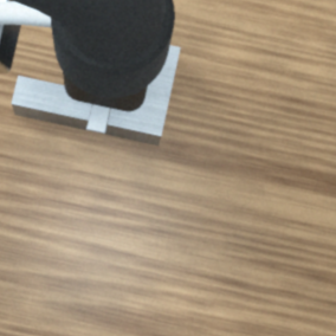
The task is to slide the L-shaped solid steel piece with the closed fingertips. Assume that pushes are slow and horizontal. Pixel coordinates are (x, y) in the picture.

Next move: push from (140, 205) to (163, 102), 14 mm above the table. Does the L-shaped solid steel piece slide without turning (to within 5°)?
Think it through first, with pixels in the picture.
In the picture, it goes mostly up.
The center of mass is at (109, 102).
The push's line passes right of the center of mass.
Pushing up, right of the center of mass, turns it counterclockwise.
Answer: No.
